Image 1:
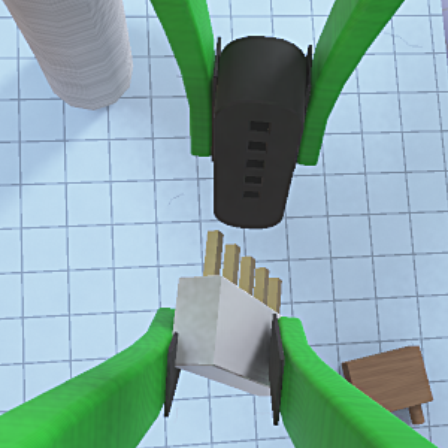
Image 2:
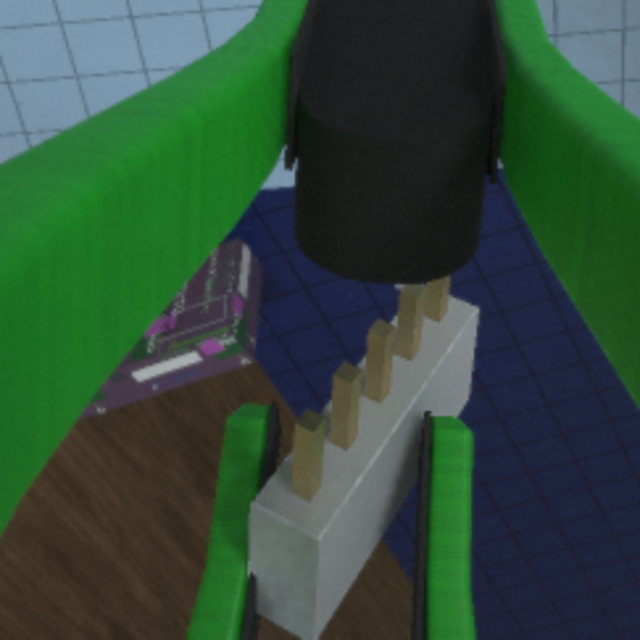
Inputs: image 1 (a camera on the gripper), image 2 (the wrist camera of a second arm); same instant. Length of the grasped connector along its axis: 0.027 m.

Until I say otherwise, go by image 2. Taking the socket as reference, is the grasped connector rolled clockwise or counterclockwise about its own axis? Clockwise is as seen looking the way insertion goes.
counterclockwise
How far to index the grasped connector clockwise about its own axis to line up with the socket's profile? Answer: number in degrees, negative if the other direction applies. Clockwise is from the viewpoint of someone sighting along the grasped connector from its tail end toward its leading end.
26
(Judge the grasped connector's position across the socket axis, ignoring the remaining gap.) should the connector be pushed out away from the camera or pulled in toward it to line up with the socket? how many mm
pushed out away from the camera, 2 mm
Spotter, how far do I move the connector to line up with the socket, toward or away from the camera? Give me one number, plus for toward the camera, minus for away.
-2 mm
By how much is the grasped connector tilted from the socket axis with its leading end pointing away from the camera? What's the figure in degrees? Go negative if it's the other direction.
-3
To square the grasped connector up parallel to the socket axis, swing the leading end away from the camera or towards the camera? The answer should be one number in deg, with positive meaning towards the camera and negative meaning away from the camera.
-3
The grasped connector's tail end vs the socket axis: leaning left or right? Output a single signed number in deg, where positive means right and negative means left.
0
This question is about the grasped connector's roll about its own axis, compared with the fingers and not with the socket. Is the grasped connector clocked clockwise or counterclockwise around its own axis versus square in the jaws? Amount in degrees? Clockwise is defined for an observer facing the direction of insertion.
26° counterclockwise
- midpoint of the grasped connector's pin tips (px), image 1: (248,258)
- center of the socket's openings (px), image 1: (255,165)
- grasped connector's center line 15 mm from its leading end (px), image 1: (243,325)
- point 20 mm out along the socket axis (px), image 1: (249,244)
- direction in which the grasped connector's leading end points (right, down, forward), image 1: [0.07, -0.95, 0.31]
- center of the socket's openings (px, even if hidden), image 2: (395,142)
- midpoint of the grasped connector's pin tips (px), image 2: (381,328)
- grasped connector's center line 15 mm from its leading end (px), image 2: (374,423)
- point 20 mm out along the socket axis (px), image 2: (384,287)
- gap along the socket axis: 0.024 m
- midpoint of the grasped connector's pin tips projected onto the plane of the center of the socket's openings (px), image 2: (394,153)
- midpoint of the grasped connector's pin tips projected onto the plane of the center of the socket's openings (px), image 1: (255,160)
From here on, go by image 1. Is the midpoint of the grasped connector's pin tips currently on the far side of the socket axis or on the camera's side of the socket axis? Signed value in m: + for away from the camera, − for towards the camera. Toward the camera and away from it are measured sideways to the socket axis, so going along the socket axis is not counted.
-0.002
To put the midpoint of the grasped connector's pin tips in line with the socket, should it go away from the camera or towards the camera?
away
